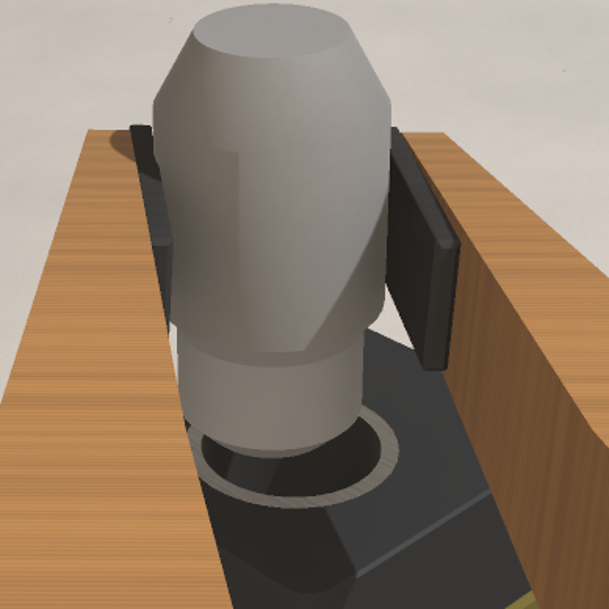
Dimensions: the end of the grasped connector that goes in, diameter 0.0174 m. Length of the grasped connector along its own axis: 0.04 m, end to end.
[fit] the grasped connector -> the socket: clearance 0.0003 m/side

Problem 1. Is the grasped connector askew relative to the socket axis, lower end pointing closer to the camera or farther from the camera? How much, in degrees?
0.1° closer
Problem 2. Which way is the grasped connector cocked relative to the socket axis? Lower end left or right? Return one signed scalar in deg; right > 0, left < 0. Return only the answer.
-0.6
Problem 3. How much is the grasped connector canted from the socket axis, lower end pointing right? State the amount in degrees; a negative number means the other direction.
-0.6
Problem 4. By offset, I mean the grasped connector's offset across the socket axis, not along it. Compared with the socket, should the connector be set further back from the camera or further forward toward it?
Further back
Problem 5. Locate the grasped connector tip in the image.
[269, 422]
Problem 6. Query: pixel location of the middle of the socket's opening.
[290, 445]
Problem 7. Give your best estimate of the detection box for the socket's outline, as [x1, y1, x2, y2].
[201, 398, 381, 497]
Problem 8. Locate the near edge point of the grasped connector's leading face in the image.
[269, 458]
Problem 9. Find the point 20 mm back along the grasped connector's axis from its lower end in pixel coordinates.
[270, 237]
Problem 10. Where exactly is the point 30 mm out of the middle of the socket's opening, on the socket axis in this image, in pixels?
[290, 174]
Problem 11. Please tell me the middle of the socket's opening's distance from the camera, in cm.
18.5 cm
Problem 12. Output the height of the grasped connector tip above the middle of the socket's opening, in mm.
6
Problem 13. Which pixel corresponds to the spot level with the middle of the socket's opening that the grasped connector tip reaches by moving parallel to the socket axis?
[269, 476]
